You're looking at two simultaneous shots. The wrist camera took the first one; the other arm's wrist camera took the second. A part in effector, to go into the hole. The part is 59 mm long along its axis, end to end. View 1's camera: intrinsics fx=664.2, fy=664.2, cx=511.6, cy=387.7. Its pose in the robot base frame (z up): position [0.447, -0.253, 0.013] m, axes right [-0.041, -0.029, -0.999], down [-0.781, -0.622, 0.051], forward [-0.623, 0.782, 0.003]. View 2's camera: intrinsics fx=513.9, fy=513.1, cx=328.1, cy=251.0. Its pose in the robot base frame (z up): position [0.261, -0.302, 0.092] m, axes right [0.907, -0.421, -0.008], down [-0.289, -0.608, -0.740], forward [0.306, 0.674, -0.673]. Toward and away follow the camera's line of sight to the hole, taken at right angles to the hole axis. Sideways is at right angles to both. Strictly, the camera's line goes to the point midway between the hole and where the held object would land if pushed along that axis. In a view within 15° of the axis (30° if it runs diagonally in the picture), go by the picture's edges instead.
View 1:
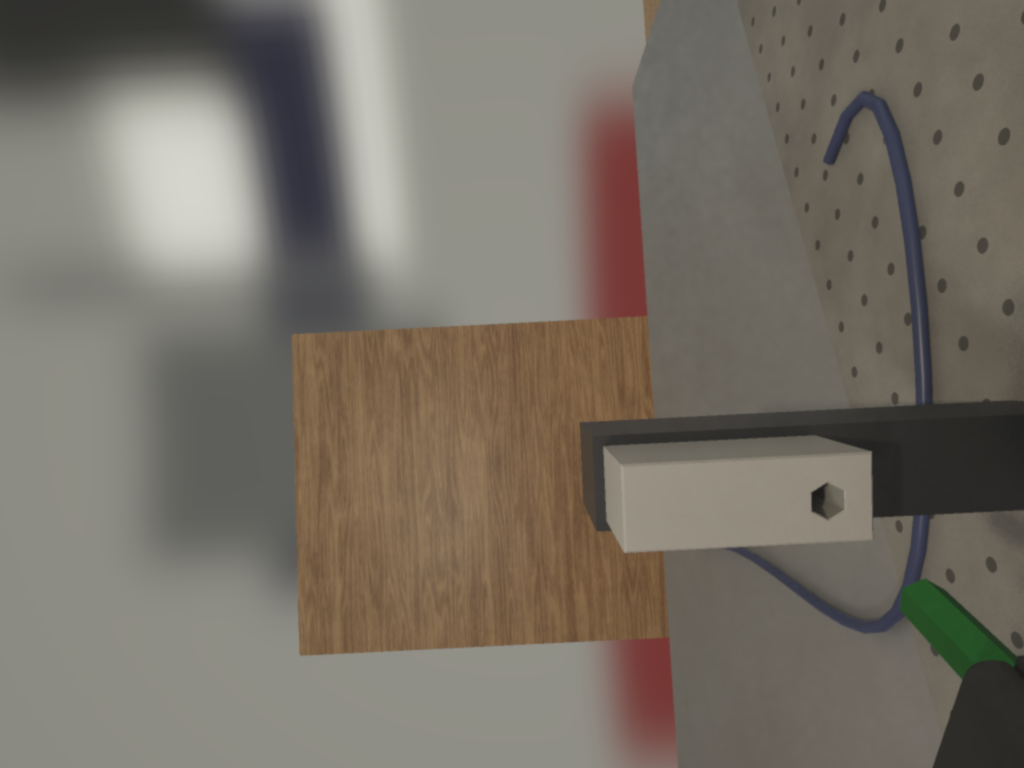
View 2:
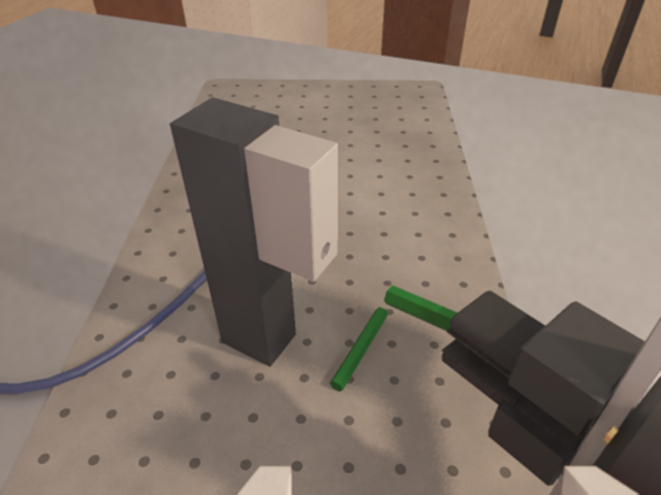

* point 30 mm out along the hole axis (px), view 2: x=388, y=275
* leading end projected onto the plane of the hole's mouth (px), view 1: x=829, y=543
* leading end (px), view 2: x=389, y=294

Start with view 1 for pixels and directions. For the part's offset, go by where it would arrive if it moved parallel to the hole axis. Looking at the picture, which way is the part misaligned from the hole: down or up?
Down

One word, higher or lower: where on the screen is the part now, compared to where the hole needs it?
lower
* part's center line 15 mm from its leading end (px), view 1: x=970, y=648
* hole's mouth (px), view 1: x=828, y=501

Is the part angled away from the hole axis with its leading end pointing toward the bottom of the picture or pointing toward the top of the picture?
up

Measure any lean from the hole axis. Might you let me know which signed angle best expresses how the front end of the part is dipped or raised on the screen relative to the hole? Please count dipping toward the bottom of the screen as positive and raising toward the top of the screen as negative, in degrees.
-10°
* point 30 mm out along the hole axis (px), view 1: x=905, y=538
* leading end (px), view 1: x=922, y=599
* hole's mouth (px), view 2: x=325, y=251
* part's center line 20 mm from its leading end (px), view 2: x=434, y=314

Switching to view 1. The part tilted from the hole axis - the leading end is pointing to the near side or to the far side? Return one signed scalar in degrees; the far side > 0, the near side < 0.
1

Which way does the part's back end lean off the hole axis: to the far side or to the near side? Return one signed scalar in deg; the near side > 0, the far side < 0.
1

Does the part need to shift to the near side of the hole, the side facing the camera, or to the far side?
near

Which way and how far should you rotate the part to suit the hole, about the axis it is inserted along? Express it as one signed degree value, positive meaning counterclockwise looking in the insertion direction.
+3°

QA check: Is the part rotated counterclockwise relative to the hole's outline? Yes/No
No
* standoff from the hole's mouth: 34.9 mm
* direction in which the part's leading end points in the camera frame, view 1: [0.10, -0.20, 0.97]
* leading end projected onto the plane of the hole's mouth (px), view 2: x=314, y=264
